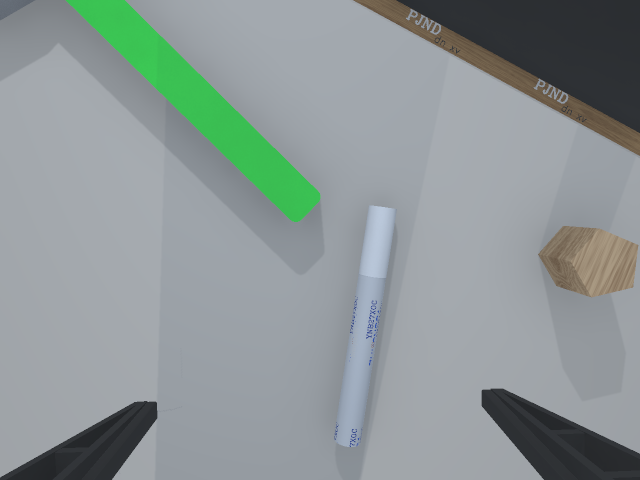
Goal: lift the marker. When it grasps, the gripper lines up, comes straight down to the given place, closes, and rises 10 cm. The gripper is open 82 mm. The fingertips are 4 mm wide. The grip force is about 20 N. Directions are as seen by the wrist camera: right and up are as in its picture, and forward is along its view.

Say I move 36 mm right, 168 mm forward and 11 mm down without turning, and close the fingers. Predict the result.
It's held firmly, and lifts cleanly.
